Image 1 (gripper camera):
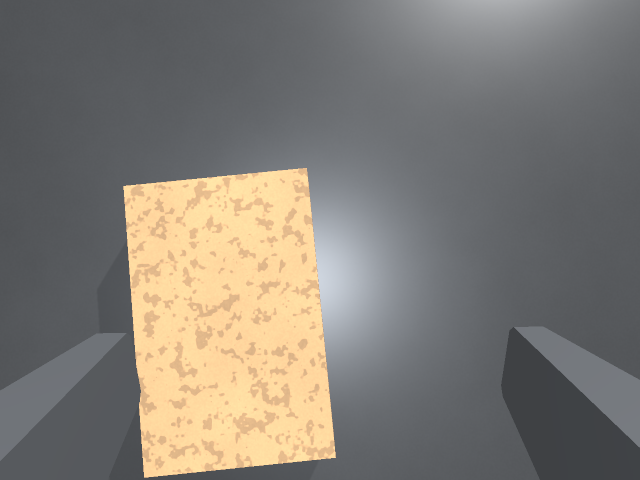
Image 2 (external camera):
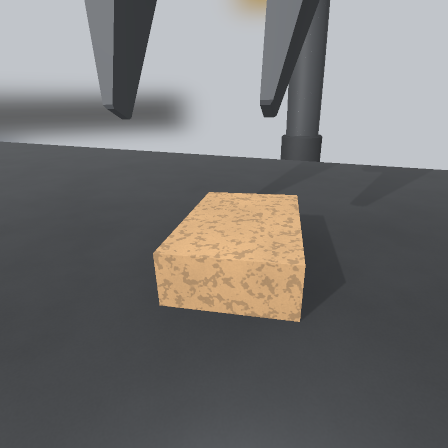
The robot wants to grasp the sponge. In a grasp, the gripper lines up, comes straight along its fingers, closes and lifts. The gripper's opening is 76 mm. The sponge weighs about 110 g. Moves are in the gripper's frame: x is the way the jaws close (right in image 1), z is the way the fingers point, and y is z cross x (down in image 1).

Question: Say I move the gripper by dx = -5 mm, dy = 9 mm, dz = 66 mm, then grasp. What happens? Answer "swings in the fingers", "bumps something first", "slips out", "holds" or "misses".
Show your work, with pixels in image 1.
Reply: Open fingertips: (194, 269) and (414, 266)
Their height above the table: 15 mm
Way in: a finger hits the sponge at (170, 308).
Answer: bumps something first

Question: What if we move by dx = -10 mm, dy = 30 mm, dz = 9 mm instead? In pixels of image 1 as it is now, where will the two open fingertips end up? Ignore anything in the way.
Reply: (127, 444) and (435, 439)

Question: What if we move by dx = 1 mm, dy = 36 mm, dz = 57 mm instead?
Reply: (215, 351) and (433, 348)

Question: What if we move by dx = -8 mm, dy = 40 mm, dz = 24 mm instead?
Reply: (161, 432) and (428, 428)

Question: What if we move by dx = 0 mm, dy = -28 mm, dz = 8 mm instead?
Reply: (129, 221) and (507, 216)
